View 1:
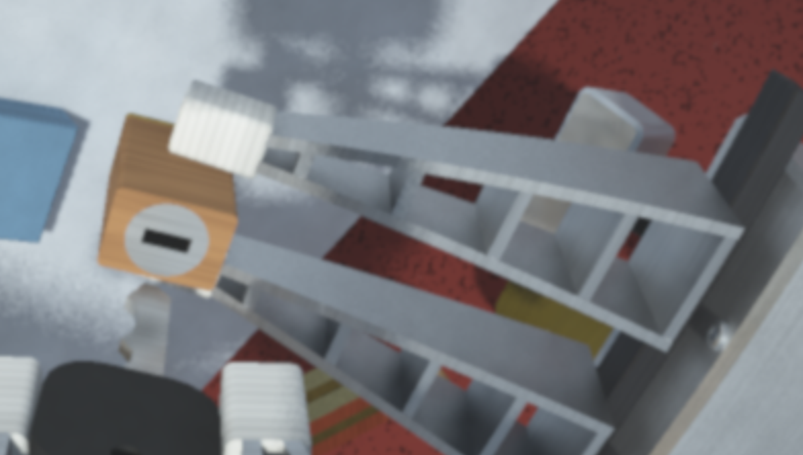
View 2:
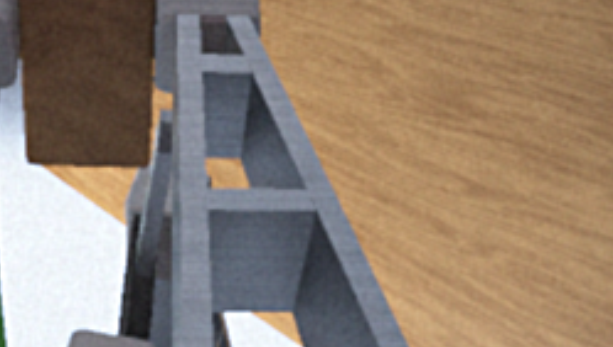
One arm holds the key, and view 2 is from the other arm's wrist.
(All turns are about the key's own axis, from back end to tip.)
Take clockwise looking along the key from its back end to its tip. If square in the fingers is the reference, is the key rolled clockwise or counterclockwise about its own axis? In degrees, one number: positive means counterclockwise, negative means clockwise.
-13
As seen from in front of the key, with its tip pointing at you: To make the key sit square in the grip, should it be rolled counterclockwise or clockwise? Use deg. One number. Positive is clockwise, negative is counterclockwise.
13
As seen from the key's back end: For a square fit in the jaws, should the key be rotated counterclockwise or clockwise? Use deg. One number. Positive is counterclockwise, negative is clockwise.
13
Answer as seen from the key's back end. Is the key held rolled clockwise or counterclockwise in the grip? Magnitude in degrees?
clockwise, 13°
